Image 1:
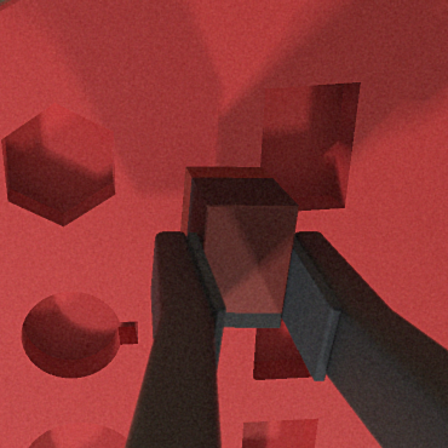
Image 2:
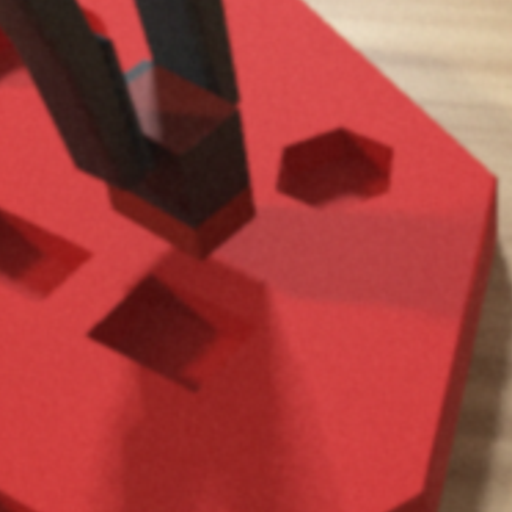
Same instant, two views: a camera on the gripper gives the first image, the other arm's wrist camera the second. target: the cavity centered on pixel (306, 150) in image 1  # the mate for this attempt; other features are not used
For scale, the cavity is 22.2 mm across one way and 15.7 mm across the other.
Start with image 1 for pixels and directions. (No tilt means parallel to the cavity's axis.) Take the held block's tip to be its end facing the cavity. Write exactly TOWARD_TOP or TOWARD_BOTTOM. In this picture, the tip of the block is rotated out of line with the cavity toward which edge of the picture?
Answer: TOWARD_BOTTOM

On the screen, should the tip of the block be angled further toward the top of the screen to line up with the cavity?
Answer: Yes

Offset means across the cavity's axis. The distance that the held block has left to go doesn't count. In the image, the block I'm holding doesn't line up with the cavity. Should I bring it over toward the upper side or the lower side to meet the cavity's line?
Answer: upper

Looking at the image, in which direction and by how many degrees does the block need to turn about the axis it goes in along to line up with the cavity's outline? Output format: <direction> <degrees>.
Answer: counterclockwise 4.1

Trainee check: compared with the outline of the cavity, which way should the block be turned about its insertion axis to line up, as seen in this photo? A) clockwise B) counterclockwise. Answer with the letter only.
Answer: B

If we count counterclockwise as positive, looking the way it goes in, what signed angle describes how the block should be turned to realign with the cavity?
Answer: 4.1°

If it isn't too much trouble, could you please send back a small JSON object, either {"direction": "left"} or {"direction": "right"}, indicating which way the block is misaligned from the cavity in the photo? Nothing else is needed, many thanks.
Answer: {"direction": "left"}

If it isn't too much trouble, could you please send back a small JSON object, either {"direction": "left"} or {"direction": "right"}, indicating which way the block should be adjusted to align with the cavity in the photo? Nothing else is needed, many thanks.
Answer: {"direction": "right"}

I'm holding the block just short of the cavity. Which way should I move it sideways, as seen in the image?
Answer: Right.
